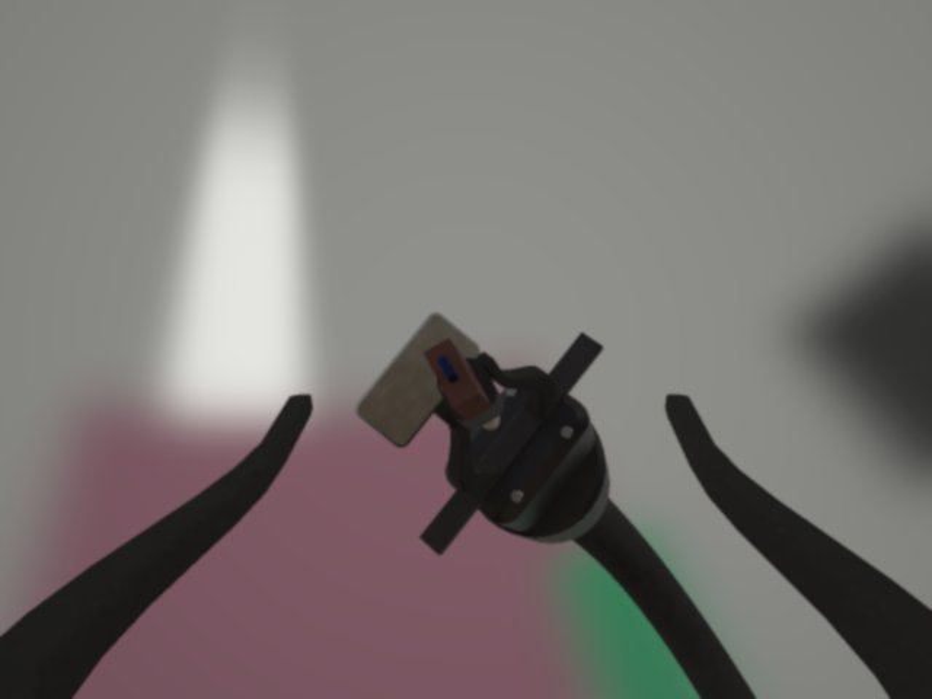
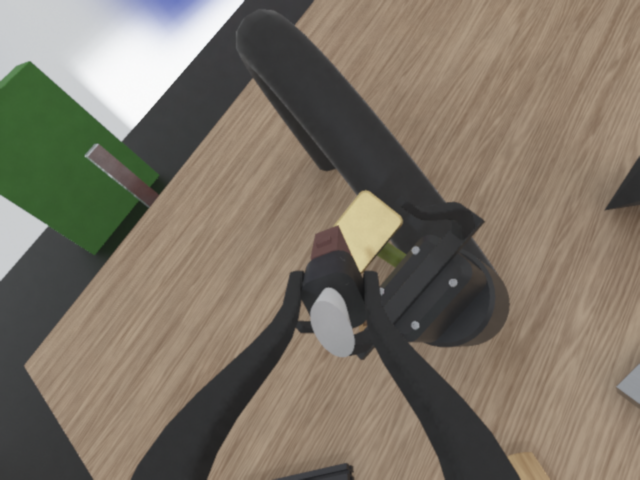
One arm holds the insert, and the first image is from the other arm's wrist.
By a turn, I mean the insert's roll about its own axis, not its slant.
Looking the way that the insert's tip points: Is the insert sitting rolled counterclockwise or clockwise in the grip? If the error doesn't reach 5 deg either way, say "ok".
Counterclockwise
